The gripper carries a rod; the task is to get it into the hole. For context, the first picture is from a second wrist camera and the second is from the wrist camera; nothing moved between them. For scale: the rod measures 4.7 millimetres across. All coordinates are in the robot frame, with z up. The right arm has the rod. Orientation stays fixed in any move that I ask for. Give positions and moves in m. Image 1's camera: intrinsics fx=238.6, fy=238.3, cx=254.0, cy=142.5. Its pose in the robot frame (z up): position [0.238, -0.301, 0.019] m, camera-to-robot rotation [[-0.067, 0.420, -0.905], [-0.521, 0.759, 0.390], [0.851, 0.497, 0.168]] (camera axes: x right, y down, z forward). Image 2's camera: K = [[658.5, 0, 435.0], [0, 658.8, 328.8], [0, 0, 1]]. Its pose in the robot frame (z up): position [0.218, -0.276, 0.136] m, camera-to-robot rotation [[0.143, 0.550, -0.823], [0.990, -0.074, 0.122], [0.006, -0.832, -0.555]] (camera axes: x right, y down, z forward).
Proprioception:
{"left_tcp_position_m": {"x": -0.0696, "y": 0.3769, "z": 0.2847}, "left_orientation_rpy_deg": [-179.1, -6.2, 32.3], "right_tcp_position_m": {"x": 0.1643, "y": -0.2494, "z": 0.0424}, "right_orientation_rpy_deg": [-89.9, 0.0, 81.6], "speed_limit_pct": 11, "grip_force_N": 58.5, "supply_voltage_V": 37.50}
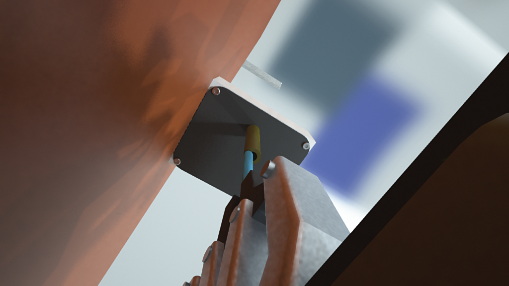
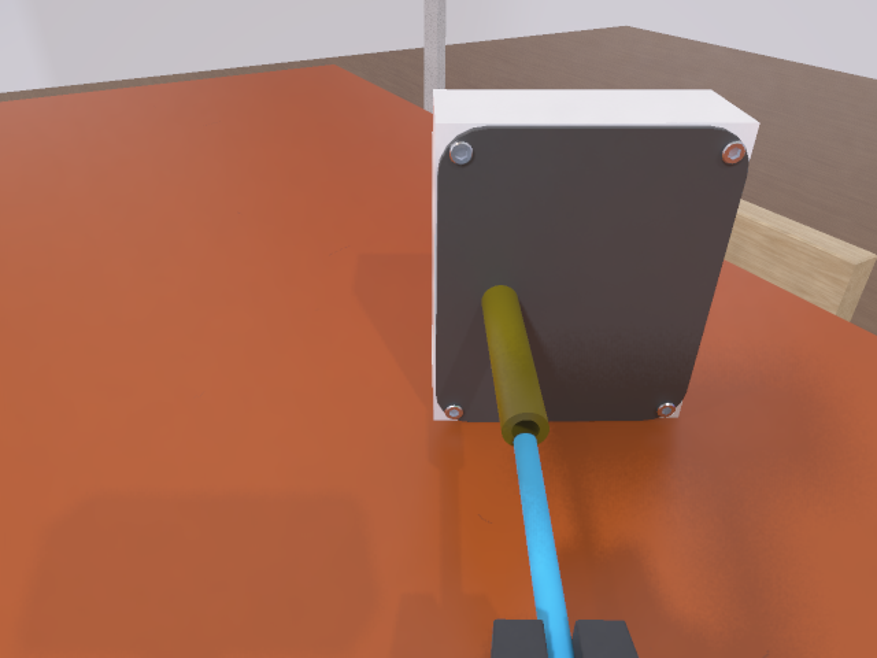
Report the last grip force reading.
58.5 N
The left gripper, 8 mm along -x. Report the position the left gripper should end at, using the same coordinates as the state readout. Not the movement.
{"x": -0.0776, "y": 0.3769, "z": 0.2847}
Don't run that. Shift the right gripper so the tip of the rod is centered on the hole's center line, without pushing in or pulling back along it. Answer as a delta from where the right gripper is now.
{"x": 0.0000, "y": 0.0000, "z": 0.0024}
